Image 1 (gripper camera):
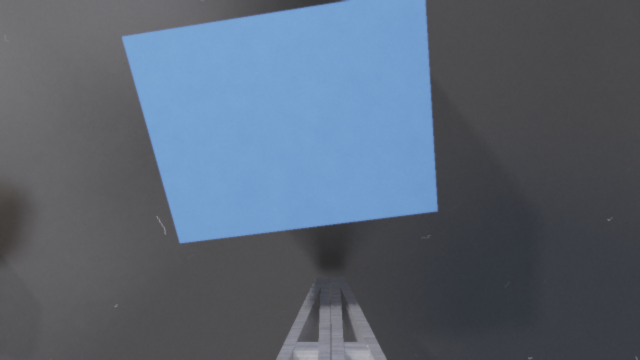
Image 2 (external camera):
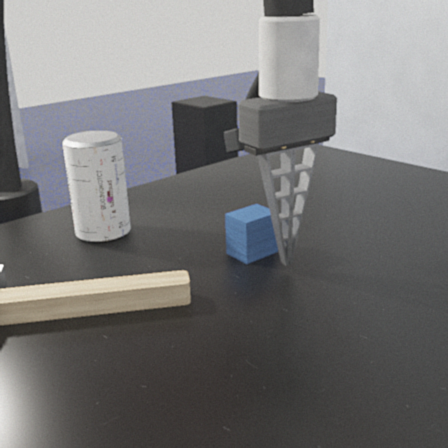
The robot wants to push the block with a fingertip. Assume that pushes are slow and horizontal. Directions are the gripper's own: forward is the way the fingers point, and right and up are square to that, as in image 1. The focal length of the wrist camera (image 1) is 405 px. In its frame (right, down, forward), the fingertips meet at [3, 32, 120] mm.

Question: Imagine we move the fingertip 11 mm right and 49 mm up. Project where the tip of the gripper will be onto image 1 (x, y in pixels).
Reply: [372, 122]

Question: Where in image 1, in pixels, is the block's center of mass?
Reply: [299, 107]

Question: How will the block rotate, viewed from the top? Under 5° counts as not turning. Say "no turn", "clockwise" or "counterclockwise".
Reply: counterclockwise
